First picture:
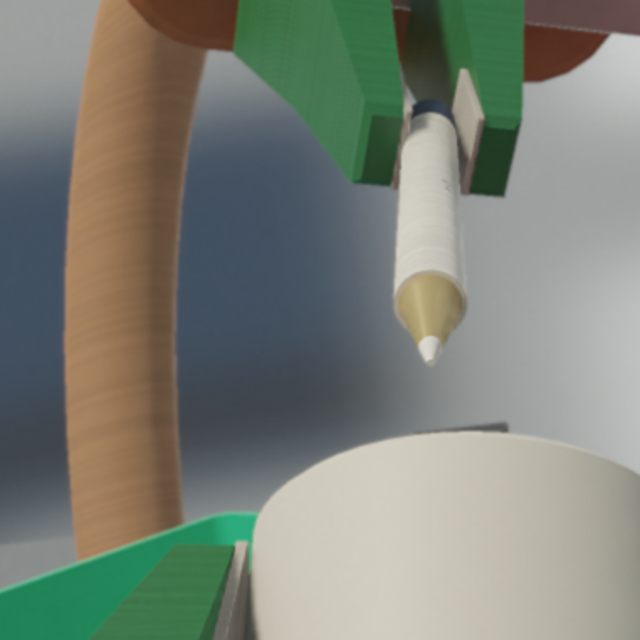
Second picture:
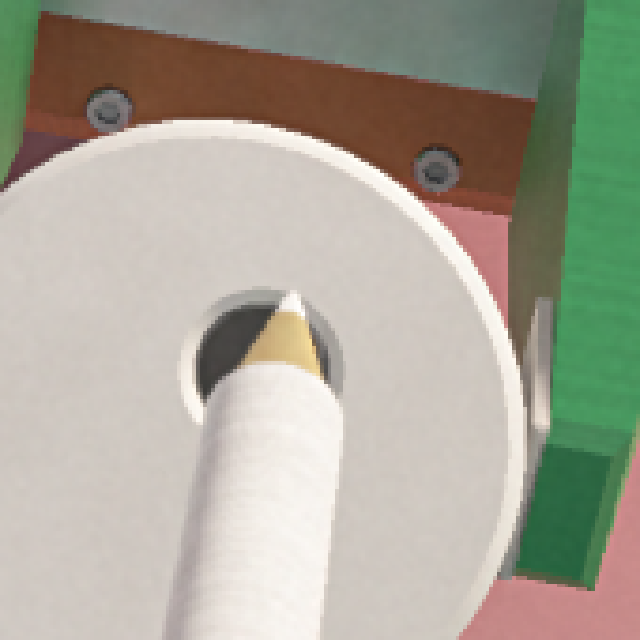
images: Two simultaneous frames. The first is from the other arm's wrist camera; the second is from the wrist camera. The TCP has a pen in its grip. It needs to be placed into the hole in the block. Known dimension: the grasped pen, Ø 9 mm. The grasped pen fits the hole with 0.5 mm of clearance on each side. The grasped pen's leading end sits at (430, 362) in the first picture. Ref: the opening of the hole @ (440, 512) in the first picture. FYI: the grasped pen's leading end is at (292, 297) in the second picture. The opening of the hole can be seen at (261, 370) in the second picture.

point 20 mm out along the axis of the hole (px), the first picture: (441, 358)
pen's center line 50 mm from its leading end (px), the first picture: (430, 213)
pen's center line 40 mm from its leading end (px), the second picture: (241, 628)
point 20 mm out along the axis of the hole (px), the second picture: (261, 370)
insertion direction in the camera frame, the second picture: [0.06, 0.01, 1.00]
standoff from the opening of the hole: 16 mm
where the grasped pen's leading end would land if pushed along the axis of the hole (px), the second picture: (290, 302)
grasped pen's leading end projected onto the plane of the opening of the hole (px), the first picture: (429, 487)
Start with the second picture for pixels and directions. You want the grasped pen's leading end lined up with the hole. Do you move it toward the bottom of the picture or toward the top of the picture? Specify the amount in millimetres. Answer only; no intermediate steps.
down, 5 mm
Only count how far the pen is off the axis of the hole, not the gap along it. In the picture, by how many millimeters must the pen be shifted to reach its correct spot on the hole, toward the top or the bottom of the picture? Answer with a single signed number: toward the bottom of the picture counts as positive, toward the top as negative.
+5 mm
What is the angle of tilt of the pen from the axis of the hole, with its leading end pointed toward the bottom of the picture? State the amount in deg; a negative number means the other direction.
-30
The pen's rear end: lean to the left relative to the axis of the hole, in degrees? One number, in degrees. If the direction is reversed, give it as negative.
5
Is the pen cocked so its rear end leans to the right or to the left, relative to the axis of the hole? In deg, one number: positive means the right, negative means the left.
-5
